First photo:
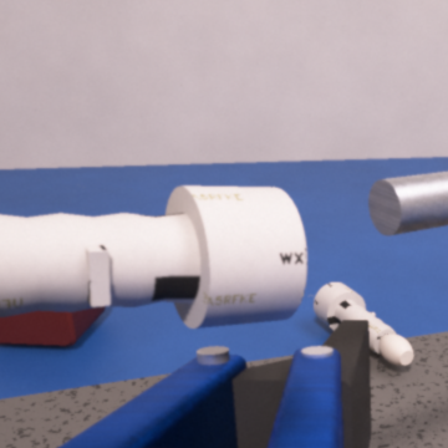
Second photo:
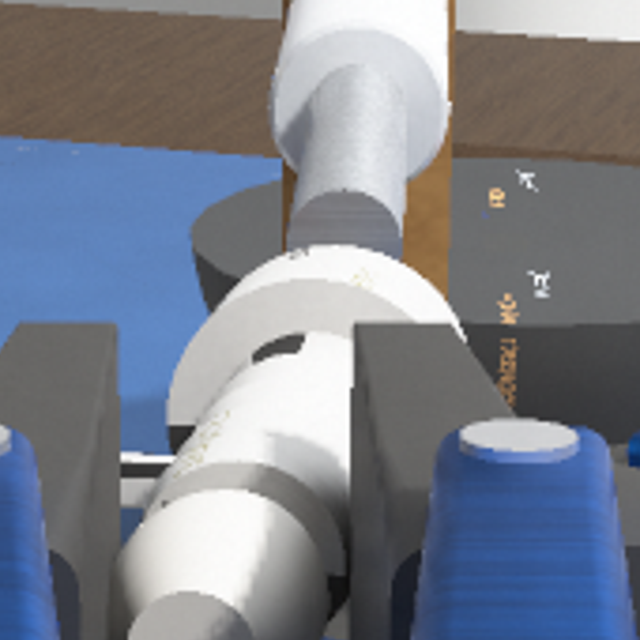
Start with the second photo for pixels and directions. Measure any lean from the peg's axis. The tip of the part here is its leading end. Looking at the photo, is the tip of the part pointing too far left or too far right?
It's pointing too far right.

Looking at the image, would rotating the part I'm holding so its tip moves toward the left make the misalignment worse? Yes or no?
No

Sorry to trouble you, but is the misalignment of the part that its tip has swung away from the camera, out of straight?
Yes

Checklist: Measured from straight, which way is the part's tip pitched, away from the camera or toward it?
The tip is pitched 5.5° away from the camera.

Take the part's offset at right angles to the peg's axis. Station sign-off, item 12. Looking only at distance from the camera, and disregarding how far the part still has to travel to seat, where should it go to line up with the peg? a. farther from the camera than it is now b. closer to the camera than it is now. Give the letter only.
b

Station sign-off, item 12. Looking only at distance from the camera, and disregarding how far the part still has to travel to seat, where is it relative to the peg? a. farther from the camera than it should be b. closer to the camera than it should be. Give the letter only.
a

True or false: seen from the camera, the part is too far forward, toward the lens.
False
